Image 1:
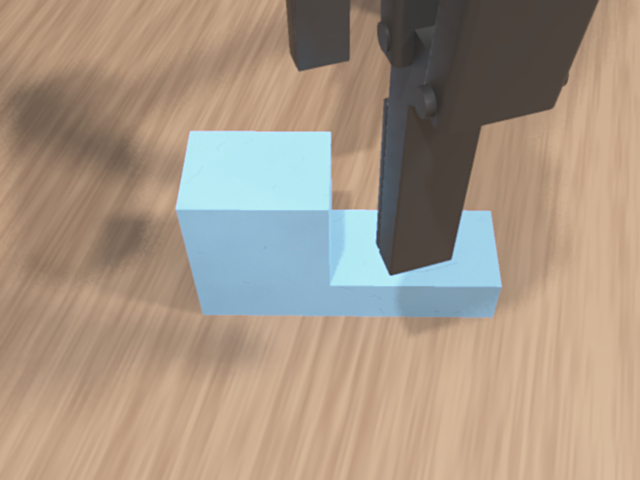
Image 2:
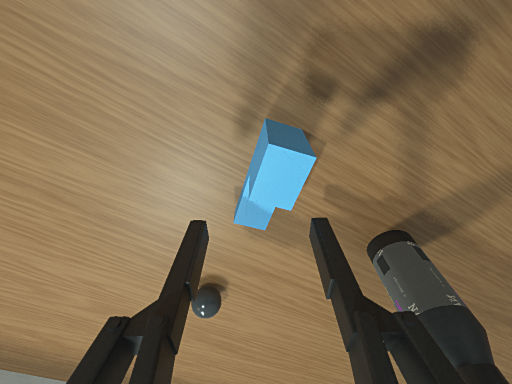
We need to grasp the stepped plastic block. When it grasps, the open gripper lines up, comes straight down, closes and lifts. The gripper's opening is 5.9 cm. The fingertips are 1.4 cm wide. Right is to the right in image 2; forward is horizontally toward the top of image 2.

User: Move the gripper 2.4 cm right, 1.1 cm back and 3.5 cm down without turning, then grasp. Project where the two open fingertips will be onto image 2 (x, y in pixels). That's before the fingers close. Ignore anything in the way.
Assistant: (250, 208) and (332, 206)

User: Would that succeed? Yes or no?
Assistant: No

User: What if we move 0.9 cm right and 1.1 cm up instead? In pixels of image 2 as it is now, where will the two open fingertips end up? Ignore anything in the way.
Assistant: (222, 242) and (331, 240)
